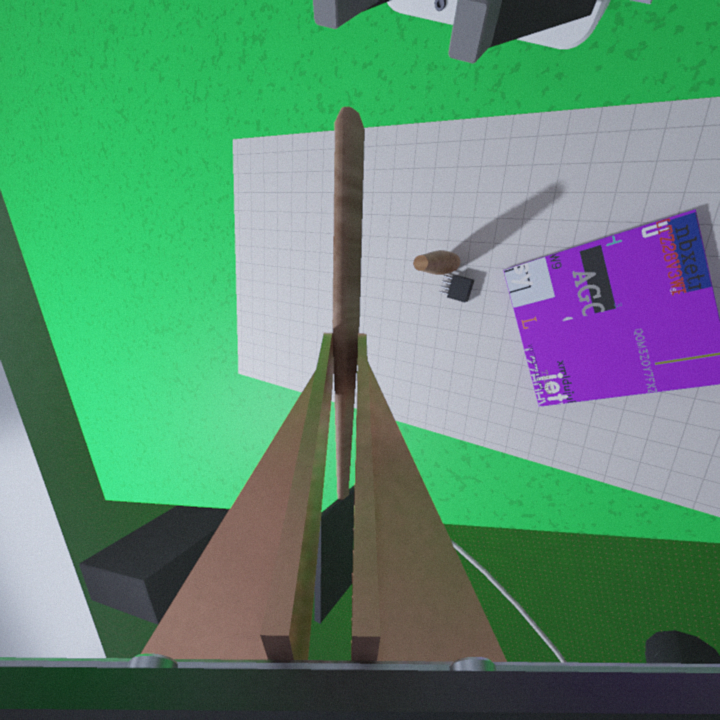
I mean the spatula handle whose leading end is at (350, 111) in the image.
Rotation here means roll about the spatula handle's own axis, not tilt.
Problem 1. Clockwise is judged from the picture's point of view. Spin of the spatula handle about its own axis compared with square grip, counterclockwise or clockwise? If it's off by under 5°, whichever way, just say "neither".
Counterclockwise
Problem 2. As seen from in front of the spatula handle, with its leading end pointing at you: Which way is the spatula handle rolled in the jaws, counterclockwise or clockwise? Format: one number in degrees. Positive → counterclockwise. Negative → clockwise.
-30
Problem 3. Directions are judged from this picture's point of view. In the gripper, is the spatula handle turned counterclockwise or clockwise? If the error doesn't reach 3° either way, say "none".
Counterclockwise
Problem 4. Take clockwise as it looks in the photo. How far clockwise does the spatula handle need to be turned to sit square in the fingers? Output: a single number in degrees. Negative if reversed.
+30
